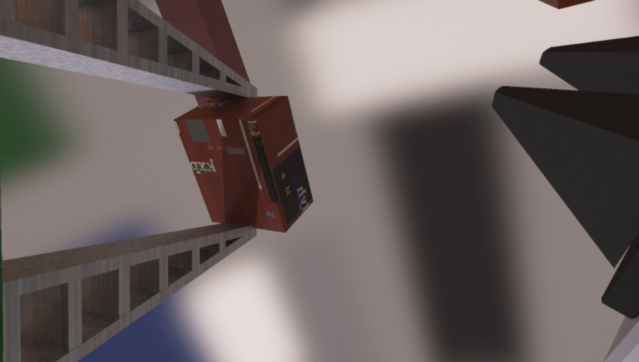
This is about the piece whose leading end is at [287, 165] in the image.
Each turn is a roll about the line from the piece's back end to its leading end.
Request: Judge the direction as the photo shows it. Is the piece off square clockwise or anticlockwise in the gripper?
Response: anticlockwise
